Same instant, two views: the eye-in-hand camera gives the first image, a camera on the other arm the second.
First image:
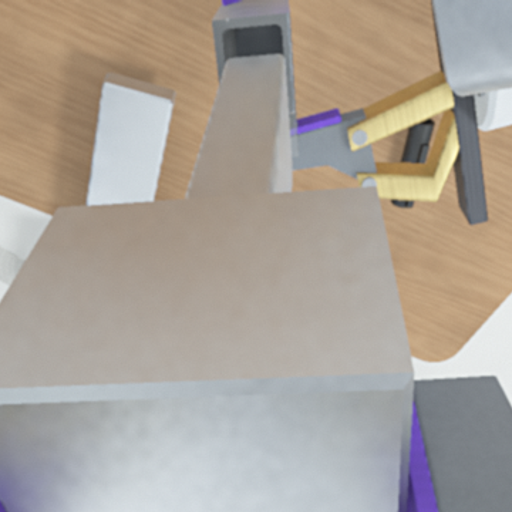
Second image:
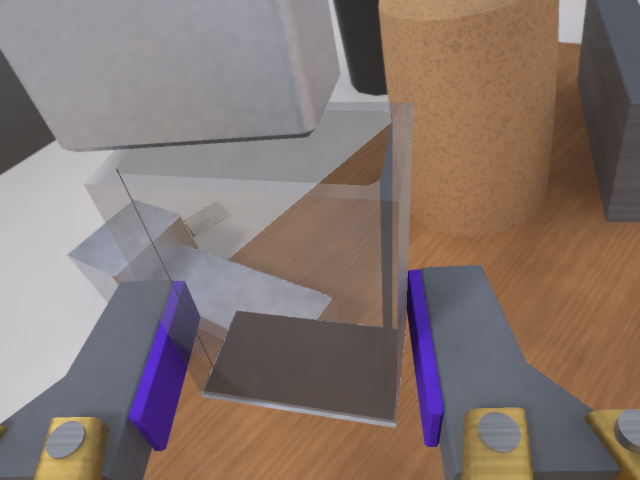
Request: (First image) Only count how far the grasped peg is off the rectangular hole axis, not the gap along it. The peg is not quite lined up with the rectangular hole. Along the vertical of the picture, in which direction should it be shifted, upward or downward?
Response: Upward
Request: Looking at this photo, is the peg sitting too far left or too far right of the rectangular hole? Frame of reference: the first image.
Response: It's sitting too far right.
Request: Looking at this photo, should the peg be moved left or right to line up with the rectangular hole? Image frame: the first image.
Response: It should be moved left.
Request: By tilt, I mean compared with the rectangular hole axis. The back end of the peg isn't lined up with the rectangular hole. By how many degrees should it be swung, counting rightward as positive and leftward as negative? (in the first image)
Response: +2°
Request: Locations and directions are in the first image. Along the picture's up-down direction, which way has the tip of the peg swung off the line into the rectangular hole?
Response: Upward
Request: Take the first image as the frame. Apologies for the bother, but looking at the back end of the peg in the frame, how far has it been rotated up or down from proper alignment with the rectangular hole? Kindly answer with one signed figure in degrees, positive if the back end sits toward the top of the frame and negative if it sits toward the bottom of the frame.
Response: -6°
